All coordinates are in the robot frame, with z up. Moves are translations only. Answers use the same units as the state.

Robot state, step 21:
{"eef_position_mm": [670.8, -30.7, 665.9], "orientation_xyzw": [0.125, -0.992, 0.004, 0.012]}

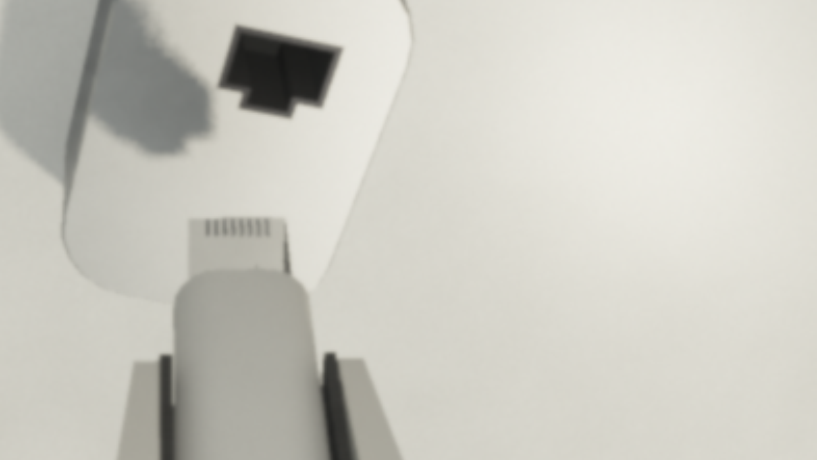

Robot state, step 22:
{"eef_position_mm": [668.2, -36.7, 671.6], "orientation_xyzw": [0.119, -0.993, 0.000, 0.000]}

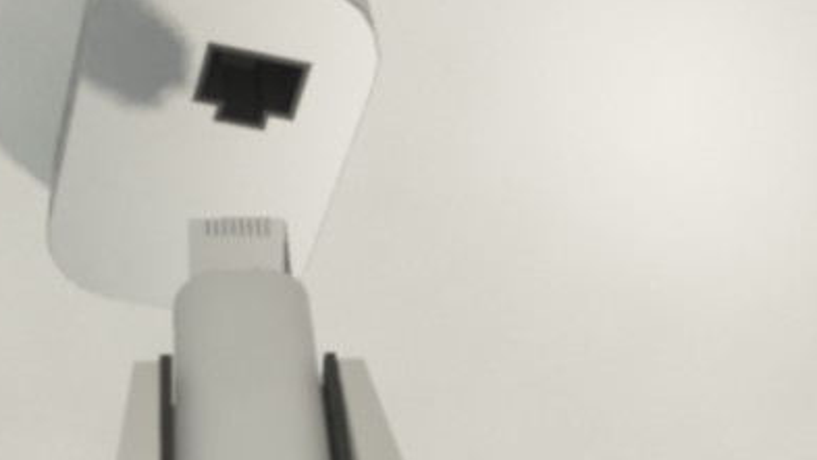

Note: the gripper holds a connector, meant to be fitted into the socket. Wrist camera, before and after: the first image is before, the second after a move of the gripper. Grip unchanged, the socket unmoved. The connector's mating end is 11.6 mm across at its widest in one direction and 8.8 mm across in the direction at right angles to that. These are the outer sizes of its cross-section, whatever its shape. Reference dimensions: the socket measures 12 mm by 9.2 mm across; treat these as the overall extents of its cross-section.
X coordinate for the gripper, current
668.2 mm

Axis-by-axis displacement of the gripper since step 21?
[-2.6, -6.0, 5.7]

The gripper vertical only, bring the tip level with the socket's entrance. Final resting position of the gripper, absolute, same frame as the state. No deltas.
[668.2, -36.7, 651.5]

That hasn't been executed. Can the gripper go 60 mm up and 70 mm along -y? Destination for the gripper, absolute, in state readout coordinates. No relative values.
[668.2, -106.7, 731.6]
